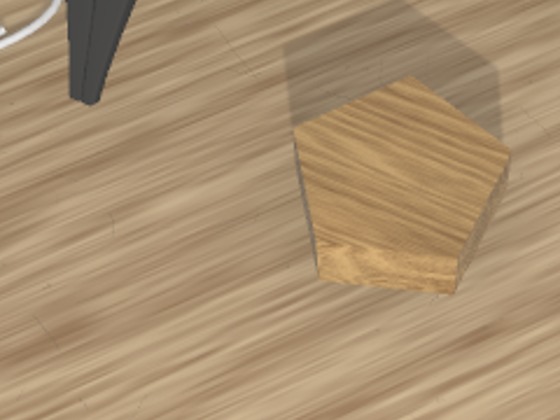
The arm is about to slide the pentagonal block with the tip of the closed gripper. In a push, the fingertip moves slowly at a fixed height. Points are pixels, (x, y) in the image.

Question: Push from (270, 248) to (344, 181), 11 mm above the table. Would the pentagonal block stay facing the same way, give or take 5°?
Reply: No.
